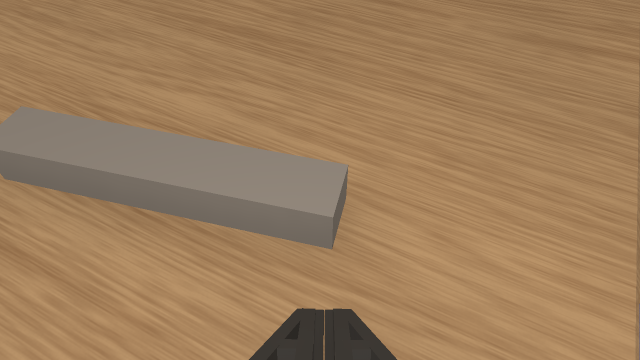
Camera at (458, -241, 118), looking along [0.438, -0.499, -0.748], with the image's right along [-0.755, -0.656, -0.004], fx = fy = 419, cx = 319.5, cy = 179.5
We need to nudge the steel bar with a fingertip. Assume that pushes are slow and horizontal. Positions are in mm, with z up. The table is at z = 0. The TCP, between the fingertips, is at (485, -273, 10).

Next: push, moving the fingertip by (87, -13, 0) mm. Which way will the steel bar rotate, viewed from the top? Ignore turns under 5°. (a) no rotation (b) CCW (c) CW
b

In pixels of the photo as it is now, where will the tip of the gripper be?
(164, 154)
